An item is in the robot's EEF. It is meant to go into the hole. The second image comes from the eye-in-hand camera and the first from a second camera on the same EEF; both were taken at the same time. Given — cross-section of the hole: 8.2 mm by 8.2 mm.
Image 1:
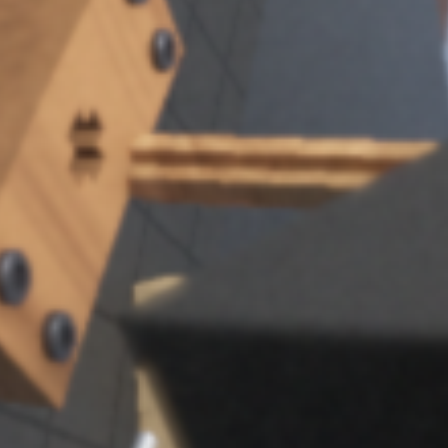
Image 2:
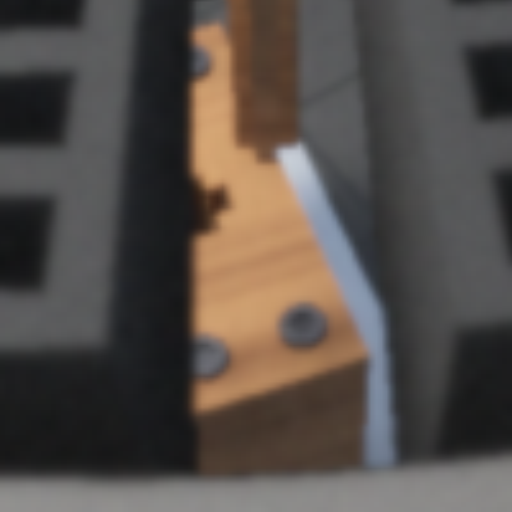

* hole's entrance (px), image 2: (196, 205)
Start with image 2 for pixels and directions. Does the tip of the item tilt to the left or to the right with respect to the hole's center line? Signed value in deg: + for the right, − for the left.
-2
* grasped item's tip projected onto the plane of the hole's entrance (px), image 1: (134, 168)
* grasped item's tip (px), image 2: (266, 140)
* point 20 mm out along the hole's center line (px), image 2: (179, 99)
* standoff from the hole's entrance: 0.03 cm
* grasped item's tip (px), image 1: (137, 168)
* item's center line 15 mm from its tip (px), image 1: (257, 172)
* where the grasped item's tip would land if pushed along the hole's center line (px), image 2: (266, 142)
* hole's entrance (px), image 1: (87, 148)
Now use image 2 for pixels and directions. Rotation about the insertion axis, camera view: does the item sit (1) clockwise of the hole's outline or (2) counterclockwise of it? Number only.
1
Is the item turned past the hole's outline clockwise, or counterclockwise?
clockwise
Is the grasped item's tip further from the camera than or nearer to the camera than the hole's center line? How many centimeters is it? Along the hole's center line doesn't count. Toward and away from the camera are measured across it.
further, 0.78 cm
